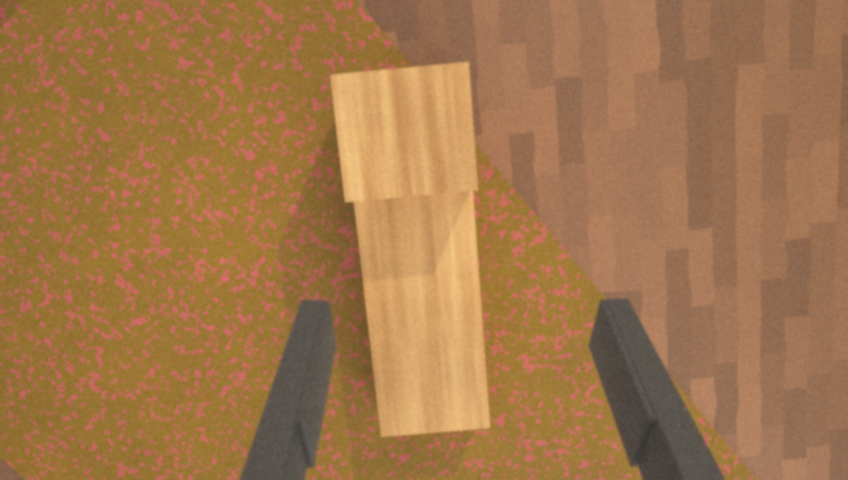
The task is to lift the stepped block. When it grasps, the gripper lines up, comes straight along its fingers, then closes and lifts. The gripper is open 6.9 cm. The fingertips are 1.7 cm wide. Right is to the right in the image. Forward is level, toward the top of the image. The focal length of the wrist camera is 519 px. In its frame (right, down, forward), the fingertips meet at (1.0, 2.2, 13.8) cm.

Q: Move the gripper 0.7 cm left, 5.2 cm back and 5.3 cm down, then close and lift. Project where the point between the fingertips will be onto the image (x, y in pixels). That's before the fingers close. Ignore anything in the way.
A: (433, 406)

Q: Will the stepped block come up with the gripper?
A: Yes.
